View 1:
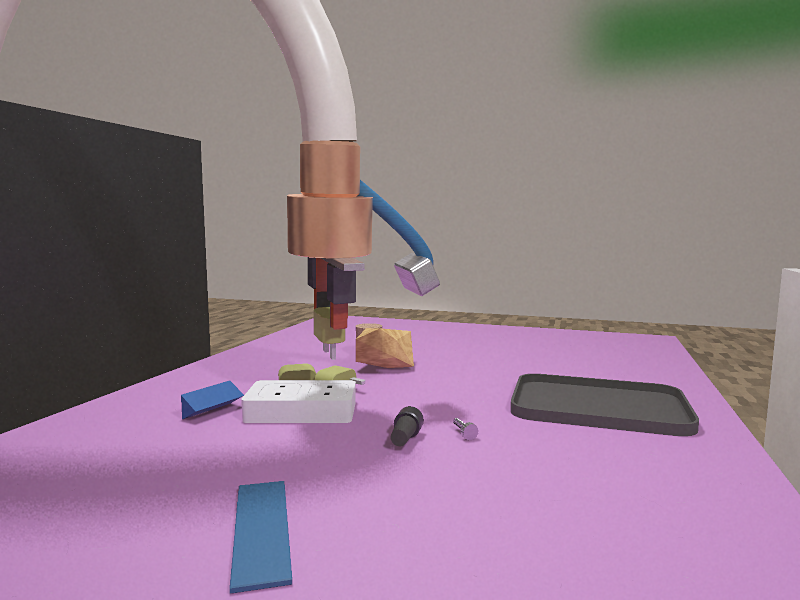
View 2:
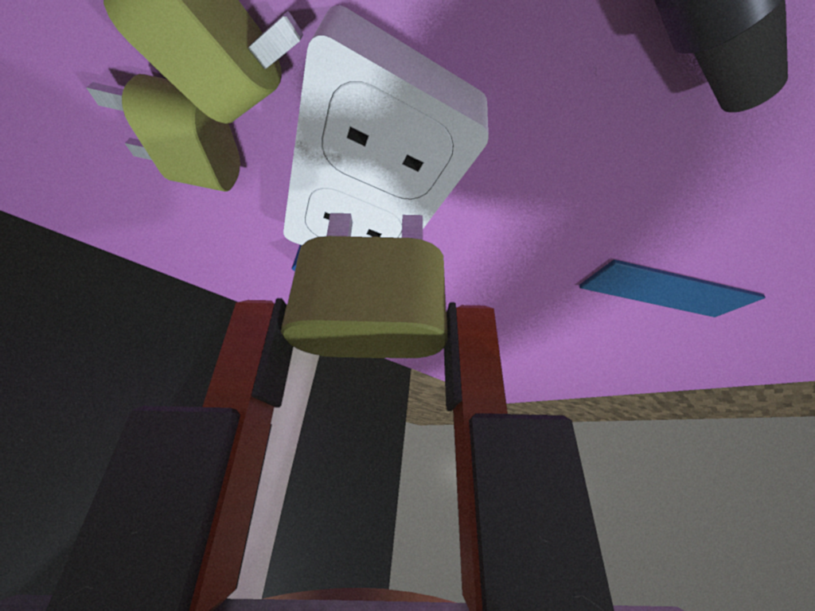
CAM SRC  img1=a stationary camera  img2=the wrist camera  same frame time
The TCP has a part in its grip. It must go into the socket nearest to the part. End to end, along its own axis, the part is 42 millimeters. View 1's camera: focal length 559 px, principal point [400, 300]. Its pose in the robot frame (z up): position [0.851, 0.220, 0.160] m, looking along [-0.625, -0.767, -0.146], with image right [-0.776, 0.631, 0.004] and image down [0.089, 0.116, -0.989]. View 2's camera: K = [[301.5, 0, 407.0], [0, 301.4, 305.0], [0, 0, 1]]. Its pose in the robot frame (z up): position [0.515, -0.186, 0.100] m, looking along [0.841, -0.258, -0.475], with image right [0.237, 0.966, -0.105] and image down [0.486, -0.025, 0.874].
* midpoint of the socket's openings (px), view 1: [328, 390]
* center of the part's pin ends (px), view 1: [329, 355]
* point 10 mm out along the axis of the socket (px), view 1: [328, 379]
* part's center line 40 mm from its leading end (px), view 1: [329, 314]
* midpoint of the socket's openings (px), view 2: [386, 150]
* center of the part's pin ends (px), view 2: [377, 217]
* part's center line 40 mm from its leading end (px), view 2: [366, 336]
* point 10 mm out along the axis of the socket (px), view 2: [382, 168]
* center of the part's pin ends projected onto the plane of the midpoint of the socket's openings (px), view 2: [391, 148]
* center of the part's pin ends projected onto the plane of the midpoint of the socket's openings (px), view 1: [329, 390]

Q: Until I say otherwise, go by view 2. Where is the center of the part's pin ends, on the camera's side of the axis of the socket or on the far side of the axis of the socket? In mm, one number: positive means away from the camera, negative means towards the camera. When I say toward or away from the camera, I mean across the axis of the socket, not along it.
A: -1.3

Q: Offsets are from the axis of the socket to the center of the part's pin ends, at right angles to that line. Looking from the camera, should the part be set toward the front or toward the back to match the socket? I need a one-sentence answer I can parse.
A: It should be set toward the back.

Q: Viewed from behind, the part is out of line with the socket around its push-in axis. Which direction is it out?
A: Counterclockwise

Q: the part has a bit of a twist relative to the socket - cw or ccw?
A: ccw

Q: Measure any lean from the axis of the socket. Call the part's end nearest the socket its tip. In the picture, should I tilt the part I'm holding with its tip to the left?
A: No

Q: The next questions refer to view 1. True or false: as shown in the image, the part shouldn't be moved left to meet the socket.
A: False
